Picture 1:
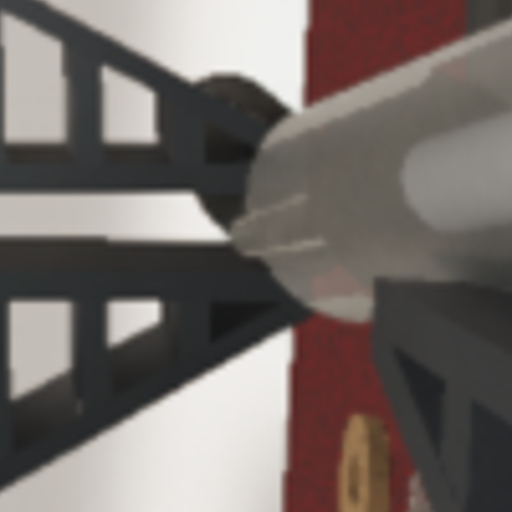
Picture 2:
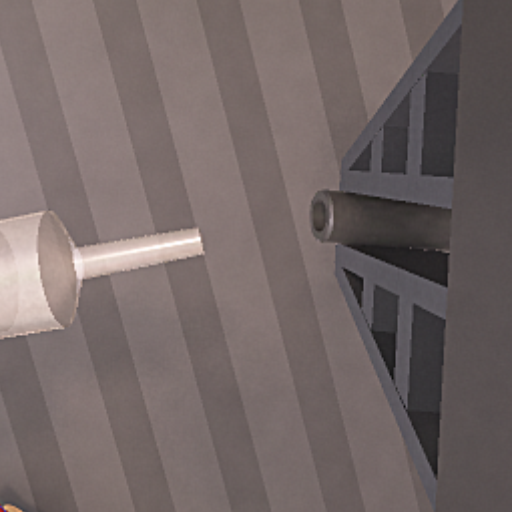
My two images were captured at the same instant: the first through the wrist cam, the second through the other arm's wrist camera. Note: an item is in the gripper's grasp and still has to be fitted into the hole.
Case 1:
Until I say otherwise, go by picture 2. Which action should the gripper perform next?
Tilt the item's tail end 15° toward the top of the picture and 18° toward the viewer, pivoting on its tip. Move the item 4.7 mm toward the top of the picture and 7.5 mm away from the viewer. Then guide it straight in.
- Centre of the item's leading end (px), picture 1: (250,236)
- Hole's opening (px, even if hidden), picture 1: (309,237)
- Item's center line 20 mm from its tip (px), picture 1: (345,211)
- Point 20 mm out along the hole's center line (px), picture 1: (342,281)
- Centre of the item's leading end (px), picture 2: (201,240)
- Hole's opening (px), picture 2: (319,215)
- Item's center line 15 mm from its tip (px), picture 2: (98,259)
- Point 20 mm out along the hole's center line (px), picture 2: (191,207)
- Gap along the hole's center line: 20.1 mm
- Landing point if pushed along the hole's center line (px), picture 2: (342,249)
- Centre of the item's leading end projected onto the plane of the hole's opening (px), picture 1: (228,198)
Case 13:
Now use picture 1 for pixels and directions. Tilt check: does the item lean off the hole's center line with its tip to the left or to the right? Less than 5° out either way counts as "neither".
Left
